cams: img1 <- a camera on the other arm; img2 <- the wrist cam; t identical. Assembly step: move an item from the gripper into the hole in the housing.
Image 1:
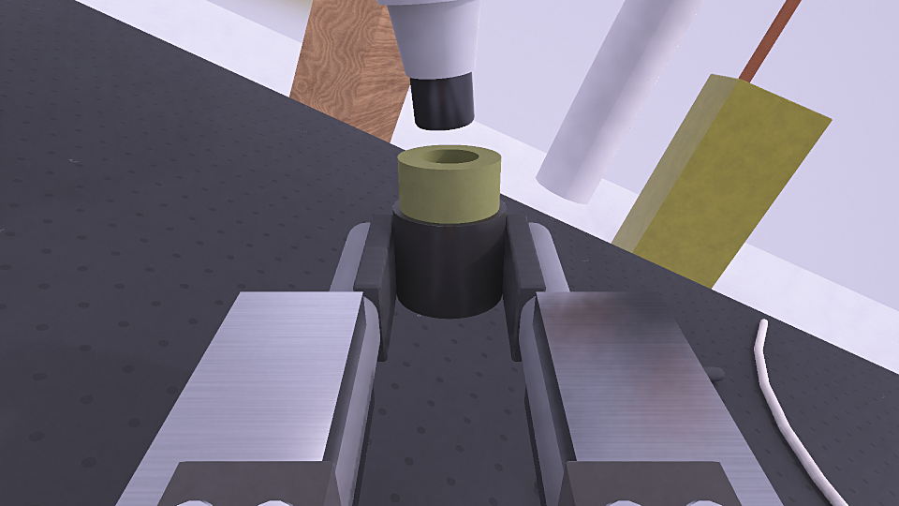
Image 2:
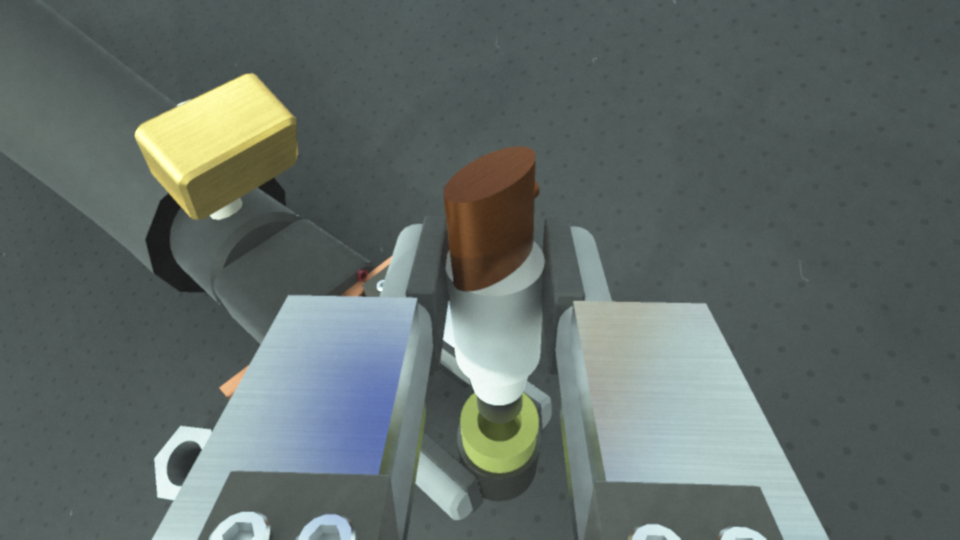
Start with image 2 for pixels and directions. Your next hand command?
Swing the item's back end 8° to the near side, pivoting on its leading end. Move the item 1.2 mm to the near side. Then slide it straight in.

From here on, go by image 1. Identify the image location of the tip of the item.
(444, 121)

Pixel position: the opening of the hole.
(449, 156)

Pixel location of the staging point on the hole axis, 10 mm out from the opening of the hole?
(449, 107)

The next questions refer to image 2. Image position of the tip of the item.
(499, 404)

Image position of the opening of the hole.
(499, 419)

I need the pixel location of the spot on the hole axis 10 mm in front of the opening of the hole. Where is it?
(499, 404)

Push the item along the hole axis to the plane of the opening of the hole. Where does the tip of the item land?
(499, 415)

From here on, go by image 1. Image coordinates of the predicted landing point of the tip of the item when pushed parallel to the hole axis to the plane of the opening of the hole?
(445, 156)

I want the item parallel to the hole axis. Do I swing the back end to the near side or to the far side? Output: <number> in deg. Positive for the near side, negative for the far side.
-7

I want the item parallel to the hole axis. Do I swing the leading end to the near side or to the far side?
near side
